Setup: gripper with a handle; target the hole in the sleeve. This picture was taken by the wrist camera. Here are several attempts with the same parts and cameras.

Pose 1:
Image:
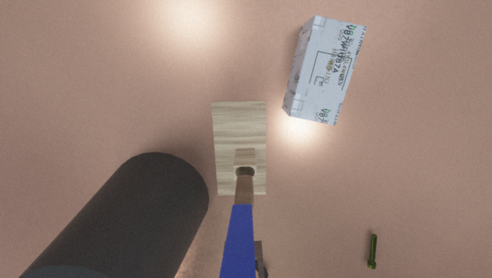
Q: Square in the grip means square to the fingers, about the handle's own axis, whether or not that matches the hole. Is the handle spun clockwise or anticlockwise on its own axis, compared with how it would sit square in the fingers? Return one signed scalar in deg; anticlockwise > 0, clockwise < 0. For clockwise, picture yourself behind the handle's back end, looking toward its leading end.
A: 0

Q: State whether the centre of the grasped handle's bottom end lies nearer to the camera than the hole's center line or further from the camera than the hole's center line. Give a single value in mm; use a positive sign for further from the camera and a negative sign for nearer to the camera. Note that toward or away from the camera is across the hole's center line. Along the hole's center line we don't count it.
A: 0.0

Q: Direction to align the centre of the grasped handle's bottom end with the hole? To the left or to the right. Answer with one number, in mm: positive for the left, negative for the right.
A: 0.0

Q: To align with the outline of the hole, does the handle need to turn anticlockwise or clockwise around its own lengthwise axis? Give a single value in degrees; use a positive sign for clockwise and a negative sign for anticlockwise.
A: 0

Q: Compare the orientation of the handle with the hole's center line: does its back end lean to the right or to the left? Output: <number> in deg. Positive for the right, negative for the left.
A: 0

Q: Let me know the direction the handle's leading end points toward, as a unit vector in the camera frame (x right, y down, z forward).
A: [0.01, -0.30, 0.95]

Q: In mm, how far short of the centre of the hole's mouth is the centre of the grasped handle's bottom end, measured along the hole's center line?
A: 8.8 mm

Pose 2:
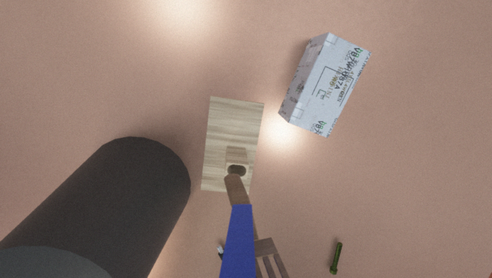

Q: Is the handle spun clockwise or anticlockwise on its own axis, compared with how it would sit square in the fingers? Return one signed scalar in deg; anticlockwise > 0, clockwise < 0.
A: +2

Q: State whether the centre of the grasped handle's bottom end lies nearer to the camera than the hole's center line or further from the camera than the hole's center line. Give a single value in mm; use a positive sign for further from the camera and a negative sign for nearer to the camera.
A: -1.1

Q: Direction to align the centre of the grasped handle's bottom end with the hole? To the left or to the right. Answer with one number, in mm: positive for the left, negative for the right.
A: -4.8

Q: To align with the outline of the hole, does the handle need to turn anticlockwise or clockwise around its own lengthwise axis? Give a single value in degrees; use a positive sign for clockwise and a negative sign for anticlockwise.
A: +12

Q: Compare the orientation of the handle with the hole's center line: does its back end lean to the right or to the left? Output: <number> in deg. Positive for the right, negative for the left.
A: +9

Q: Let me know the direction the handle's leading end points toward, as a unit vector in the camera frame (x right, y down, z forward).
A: [-0.22, -0.32, 0.92]

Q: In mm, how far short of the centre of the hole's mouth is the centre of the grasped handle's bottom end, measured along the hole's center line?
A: 11.7 mm

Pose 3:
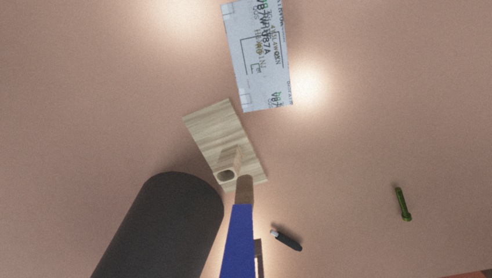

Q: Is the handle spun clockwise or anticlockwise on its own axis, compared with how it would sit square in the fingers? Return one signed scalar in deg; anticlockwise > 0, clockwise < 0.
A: +10

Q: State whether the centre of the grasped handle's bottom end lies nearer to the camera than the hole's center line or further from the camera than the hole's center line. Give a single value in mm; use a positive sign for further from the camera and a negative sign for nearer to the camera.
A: -11.7

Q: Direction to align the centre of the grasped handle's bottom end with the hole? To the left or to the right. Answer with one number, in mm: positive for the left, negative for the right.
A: +15.9

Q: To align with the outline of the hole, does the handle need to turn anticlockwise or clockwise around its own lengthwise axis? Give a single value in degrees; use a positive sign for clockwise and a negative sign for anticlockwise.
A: -11

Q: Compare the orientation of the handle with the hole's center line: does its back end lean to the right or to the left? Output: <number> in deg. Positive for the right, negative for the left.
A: +3

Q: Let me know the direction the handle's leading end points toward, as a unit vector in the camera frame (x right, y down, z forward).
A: [0.01, -0.30, 0.95]

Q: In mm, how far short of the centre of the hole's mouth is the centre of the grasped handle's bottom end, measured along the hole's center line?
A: 12.1 mm

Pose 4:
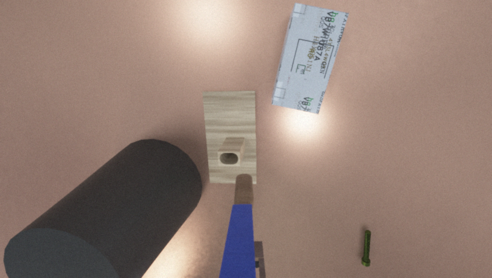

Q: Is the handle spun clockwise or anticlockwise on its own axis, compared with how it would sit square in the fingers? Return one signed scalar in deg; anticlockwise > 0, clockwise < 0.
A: 0

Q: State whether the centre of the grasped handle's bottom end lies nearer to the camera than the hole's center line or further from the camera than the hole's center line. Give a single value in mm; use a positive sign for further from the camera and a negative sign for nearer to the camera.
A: +3.0

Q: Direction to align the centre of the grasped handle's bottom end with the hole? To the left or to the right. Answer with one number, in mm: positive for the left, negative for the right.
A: +16.6

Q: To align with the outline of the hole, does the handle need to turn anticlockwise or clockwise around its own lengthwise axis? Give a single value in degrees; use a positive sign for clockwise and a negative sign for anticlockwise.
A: 0

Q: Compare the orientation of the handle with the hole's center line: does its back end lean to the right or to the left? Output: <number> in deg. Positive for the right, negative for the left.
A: +6

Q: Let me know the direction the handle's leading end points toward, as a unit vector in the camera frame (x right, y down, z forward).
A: [-0.01, -0.32, 0.95]

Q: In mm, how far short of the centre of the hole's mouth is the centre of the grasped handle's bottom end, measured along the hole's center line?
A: 16.5 mm

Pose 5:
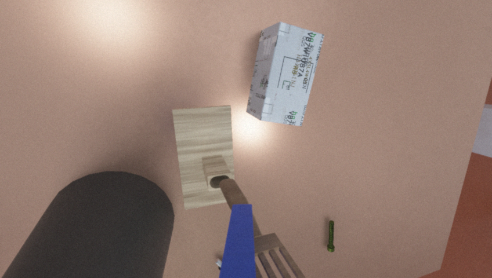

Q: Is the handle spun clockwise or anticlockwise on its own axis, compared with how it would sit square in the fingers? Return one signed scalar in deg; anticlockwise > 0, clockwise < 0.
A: 0

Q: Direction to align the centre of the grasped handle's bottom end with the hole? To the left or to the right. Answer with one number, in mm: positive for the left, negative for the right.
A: +4.6

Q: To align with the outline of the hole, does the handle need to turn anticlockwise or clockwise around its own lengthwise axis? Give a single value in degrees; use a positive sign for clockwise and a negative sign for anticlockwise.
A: 0

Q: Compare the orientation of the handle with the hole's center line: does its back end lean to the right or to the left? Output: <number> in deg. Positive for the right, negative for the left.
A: +2

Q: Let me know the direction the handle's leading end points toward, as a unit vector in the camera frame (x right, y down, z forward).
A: [-0.31, -0.23, 0.92]

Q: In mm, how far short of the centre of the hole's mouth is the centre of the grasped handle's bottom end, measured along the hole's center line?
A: 1.9 mm

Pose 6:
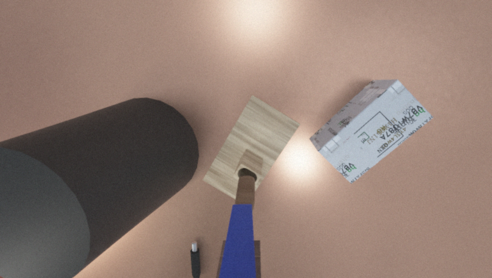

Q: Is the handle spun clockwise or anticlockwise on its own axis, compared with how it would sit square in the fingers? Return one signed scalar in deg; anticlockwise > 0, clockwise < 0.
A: 0

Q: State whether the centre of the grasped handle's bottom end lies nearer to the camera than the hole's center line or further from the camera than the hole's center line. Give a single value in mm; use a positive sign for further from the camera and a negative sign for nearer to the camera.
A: +1.8

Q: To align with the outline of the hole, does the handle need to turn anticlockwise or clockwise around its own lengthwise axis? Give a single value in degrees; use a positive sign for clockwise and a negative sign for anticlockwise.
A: +32

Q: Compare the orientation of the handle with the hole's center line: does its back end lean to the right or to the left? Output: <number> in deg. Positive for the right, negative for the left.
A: +4

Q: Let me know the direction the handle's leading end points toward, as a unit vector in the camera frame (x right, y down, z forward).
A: [0.04, -0.28, 0.96]

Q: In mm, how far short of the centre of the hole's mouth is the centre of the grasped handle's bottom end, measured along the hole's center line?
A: 0.4 mm

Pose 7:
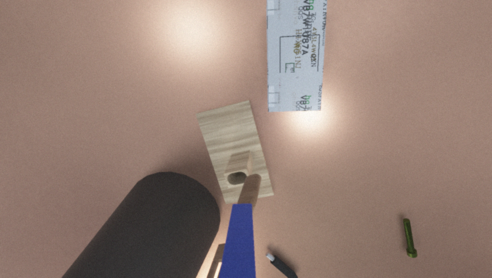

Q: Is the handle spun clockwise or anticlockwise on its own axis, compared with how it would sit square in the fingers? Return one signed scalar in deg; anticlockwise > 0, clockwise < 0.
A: +17

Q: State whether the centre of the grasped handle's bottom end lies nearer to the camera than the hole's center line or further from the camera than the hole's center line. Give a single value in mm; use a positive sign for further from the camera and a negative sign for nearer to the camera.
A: -4.5

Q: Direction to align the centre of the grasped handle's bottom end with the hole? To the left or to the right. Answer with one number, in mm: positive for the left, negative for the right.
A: +13.2

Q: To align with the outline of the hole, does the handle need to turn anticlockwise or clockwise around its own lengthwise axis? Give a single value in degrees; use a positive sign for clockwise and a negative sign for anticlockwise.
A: +4

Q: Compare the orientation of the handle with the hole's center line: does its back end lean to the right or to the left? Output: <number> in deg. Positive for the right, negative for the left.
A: -4

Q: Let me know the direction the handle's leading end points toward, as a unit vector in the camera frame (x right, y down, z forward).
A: [0.16, -0.31, 0.94]

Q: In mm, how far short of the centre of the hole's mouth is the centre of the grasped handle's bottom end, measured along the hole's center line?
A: 0.5 mm

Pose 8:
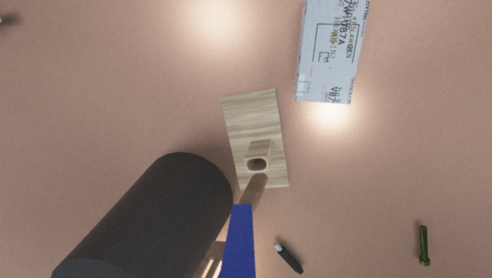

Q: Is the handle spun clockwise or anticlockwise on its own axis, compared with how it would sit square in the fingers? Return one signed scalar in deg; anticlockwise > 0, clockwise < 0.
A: +8

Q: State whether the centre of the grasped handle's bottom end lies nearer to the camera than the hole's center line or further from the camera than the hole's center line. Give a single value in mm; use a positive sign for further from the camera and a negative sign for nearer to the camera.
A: +5.1

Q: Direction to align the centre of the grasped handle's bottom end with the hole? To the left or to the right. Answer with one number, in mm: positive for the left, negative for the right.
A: +5.7

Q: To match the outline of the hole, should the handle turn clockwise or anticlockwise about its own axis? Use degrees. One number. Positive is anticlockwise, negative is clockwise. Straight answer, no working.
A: +1

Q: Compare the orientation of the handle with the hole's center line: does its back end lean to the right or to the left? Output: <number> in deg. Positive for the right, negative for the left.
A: -6

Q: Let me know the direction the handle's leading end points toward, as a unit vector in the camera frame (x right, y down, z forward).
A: [0.28, -0.34, 0.90]

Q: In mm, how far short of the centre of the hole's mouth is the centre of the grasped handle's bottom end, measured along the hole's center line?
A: 6.4 mm
